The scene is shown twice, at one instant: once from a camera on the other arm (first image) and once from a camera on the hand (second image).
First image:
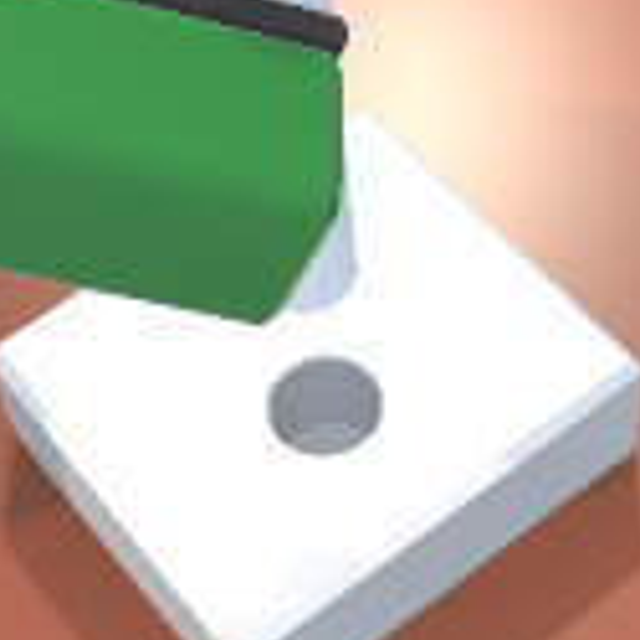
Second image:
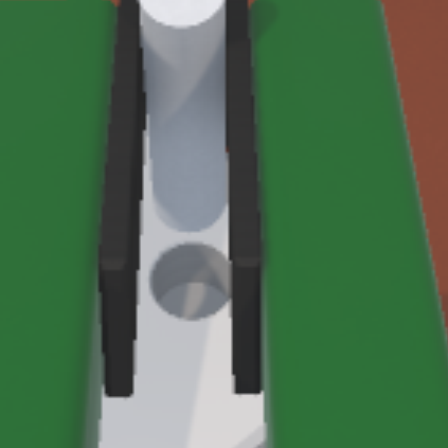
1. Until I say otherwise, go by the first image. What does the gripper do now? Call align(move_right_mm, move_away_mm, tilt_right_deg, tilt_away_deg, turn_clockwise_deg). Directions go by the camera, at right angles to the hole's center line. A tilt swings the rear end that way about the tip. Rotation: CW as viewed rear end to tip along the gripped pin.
align(0.1, -0.1, 0, 0, 0)
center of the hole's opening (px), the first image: (324, 405)
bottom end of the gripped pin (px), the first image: (305, 271)
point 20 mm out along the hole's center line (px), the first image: (303, 250)
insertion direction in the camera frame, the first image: [0.03, 0.51, 0.86]
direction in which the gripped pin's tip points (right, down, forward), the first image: [0.03, 0.51, 0.86]
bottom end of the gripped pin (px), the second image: (189, 199)
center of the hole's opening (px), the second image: (192, 279)
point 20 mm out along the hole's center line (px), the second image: (189, 187)
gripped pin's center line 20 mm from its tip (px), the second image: (185, 92)
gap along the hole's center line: 18 mm
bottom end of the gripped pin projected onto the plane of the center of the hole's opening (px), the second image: (192, 279)
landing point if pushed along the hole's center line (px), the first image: (323, 404)
